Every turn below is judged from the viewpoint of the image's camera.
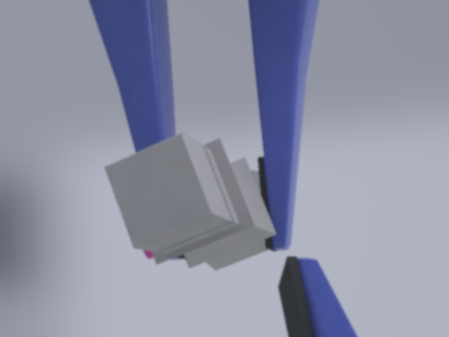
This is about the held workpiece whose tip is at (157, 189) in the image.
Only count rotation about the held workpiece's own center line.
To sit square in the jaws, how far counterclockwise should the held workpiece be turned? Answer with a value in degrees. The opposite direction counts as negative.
-16
